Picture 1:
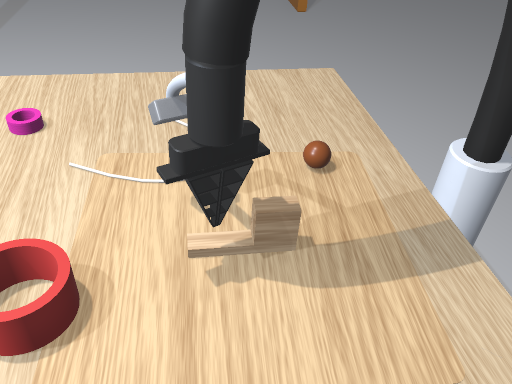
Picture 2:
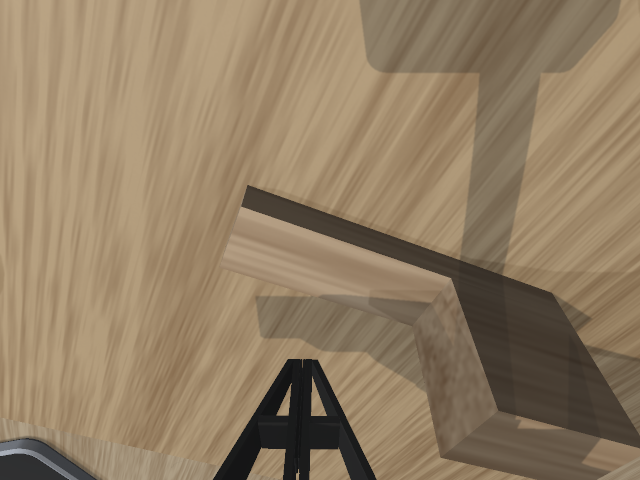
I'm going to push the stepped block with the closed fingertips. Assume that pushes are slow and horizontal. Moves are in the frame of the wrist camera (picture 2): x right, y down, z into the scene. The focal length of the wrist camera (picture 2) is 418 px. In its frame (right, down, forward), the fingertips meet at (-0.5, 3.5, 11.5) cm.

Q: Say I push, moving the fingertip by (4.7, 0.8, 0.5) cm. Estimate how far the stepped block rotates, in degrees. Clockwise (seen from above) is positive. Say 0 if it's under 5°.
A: 0

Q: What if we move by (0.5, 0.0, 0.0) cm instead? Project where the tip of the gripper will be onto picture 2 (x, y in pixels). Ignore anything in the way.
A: (322, 367)

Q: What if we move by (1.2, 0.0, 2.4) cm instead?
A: (341, 345)

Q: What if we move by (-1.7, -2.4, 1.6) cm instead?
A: (250, 275)

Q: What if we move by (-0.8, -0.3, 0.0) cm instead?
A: (275, 357)

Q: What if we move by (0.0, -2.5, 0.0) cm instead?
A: (301, 277)

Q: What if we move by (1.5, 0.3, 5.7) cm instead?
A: (344, 332)
